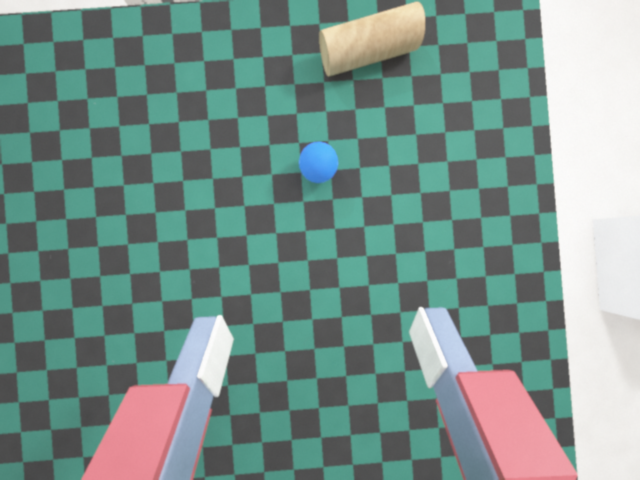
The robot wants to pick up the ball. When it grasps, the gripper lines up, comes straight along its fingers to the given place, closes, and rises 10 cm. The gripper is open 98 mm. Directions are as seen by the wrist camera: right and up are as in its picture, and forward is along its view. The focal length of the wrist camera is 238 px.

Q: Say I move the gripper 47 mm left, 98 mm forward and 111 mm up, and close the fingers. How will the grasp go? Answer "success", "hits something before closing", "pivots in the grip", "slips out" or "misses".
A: hits something before closing

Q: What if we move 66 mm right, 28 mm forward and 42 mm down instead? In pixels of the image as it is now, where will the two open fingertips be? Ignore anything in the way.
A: (346, 377) and (498, 370)

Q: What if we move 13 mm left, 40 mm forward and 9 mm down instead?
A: (231, 319) and (371, 313)

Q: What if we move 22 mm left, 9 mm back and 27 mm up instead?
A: (175, 279) and (375, 271)

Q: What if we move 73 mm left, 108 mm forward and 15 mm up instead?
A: (196, 271) and (296, 267)

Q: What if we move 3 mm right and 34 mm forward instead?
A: (252, 308) and (398, 303)

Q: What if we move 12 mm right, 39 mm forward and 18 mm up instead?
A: (267, 280) and (409, 275)

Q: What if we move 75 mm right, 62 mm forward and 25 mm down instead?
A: (353, 329) and (477, 324)
